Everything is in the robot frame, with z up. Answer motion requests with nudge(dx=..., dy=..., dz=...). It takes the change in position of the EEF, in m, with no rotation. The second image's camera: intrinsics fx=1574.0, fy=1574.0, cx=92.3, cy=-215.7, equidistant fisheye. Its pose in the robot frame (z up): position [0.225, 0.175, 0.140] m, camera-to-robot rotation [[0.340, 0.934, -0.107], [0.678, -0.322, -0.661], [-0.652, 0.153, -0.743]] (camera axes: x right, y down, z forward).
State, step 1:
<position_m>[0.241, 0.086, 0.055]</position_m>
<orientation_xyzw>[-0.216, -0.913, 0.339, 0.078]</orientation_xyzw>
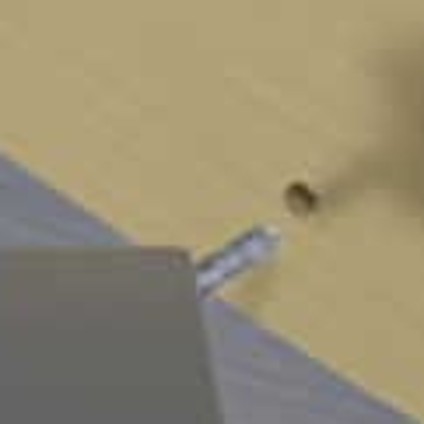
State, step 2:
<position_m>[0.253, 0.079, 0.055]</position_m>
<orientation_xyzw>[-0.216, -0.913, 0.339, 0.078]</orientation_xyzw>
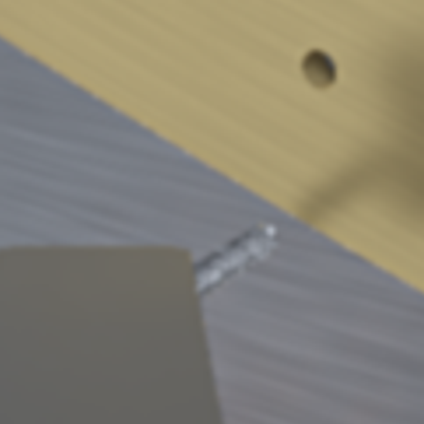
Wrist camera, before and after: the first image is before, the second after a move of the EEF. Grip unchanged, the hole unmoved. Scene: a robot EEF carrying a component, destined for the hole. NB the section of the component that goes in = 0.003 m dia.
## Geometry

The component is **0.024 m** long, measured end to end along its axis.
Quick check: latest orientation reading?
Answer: [-0.216, -0.913, 0.339, 0.078]
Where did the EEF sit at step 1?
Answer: [0.241, 0.086, 0.055]
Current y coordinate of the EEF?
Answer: 0.079
